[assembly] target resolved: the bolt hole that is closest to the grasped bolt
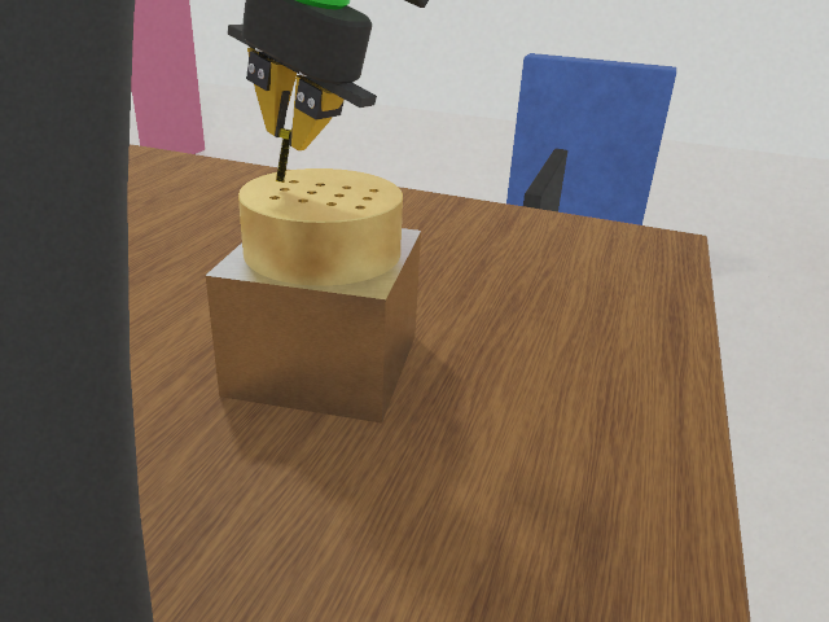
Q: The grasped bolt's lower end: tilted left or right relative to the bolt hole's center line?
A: left
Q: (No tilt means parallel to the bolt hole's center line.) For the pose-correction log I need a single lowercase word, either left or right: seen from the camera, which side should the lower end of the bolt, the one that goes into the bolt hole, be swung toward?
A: right
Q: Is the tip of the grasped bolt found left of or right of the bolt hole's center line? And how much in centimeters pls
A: left, 0.26 cm
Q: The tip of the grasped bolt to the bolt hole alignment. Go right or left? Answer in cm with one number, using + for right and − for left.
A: 0.26
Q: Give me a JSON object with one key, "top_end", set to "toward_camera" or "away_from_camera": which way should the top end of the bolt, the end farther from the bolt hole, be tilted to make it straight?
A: {"top_end": "toward_camera"}
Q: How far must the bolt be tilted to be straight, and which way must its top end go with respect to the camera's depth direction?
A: 11 degrees, top end toward the camera
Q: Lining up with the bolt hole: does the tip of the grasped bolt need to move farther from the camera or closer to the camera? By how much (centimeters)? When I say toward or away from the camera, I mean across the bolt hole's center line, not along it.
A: Unclear from this view: somewhere between 0.30 cm closer and 0.80 cm farther. A closer look or another angle would help.
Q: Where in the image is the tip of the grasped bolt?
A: [279, 181]
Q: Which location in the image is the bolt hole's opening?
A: [284, 189]
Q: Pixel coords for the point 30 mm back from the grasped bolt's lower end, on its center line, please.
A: [287, 132]
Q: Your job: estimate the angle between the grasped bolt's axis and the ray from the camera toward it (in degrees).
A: 83°
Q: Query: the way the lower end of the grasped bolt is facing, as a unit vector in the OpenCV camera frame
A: [-0.21, 0.94, 0.27]
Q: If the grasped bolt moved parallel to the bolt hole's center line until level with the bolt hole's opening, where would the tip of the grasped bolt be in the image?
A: [280, 190]
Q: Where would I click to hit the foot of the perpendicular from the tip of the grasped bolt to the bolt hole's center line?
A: [284, 180]
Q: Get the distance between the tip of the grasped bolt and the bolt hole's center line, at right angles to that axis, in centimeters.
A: 0.37 cm
